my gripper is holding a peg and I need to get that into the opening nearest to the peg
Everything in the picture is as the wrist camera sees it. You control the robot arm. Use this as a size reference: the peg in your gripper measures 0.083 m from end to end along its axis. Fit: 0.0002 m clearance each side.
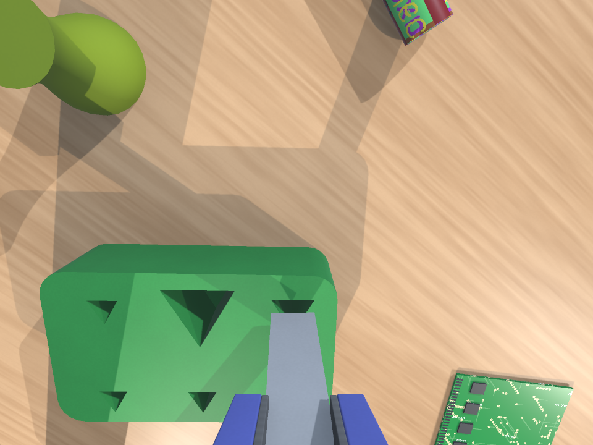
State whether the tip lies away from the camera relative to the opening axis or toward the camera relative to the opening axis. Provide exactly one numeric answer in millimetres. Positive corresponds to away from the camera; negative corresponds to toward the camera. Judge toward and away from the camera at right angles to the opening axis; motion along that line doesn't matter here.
1.7
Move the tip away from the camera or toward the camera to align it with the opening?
Toward
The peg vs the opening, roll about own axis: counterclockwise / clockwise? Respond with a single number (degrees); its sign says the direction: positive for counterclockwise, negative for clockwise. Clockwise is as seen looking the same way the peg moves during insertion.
1
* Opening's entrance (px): (292, 311)
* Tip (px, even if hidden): (292, 322)
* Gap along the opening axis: 6.1 mm
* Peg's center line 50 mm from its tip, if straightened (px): (294, 415)
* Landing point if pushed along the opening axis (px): (292, 314)
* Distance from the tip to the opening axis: 1.7 mm
